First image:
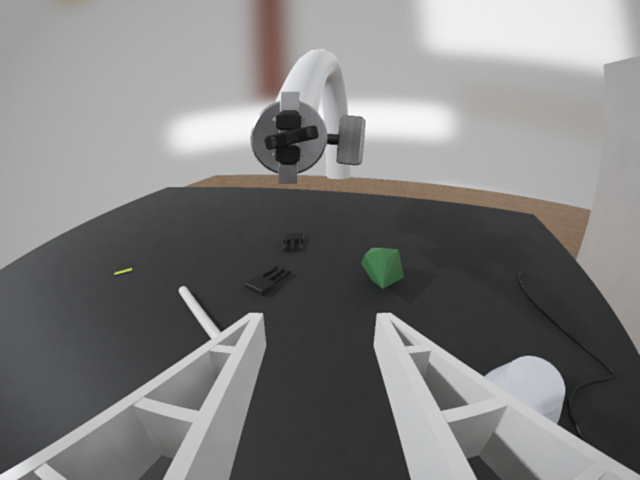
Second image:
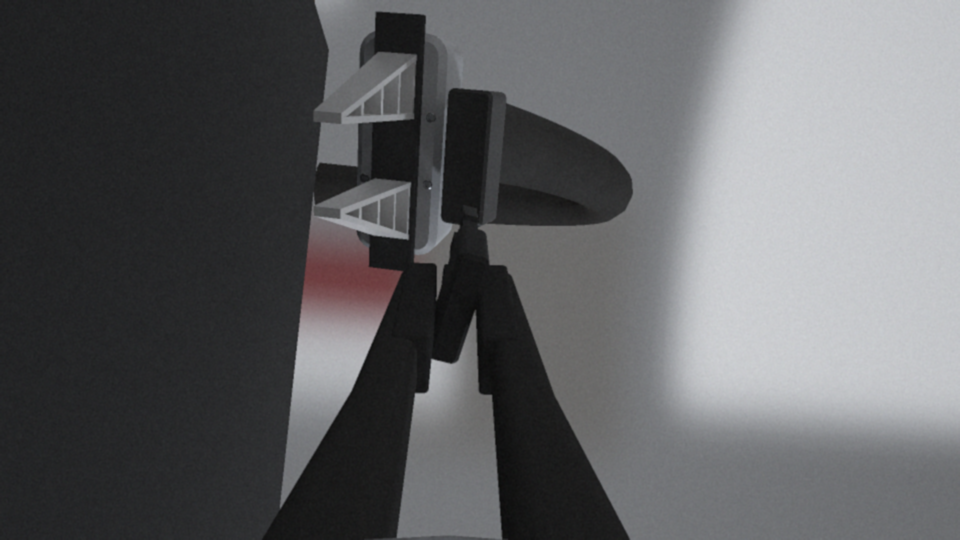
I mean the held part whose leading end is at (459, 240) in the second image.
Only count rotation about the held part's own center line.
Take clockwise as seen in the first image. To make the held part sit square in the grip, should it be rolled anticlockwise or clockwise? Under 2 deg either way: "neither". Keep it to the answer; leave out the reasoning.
Clockwise
